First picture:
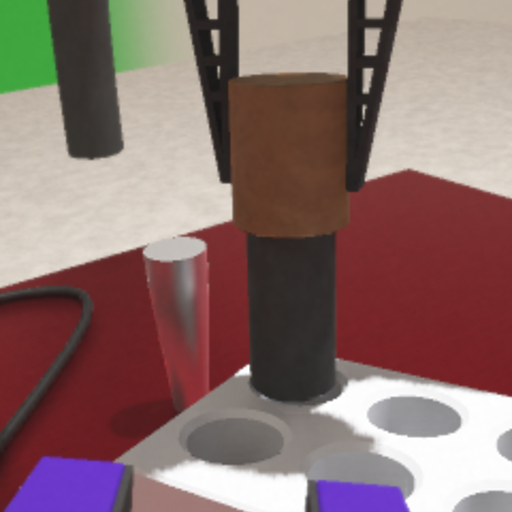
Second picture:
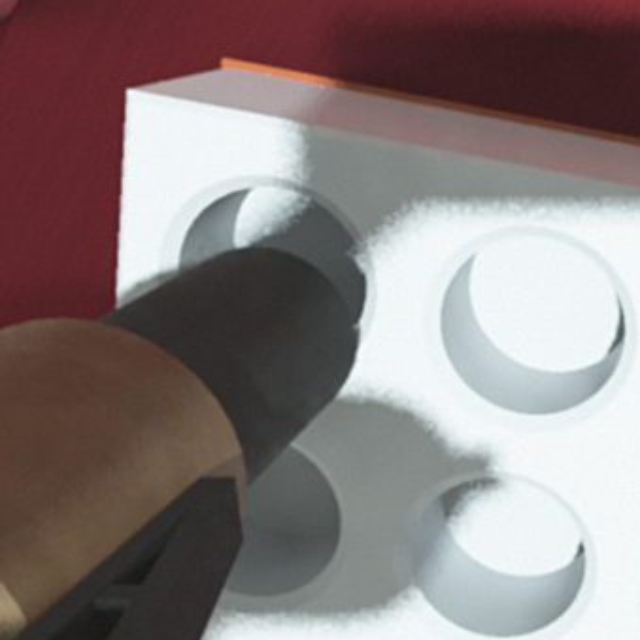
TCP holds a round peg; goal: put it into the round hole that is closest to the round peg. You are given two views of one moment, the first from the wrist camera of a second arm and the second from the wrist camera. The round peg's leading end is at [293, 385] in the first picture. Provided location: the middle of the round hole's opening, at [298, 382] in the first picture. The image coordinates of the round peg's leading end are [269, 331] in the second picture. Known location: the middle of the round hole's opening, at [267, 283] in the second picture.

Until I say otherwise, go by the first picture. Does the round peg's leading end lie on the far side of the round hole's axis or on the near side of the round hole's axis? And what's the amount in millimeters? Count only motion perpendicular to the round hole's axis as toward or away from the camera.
Near side, 6.3 mm

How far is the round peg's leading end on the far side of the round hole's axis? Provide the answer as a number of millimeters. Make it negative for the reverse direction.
-6.3

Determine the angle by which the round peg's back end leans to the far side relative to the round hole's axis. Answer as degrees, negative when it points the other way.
0

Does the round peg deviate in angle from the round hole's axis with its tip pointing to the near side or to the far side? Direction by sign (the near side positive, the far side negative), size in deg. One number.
0
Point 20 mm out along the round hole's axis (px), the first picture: [298, 321]
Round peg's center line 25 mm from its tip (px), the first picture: [292, 307]
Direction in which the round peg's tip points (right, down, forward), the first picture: [0.03, 0.95, 0.30]
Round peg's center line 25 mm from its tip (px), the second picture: [194, 389]
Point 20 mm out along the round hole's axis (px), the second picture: [210, 322]
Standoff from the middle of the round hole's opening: 1.9 mm
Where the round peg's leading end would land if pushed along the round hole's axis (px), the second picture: [274, 328]
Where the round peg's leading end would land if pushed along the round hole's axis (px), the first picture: [293, 391]
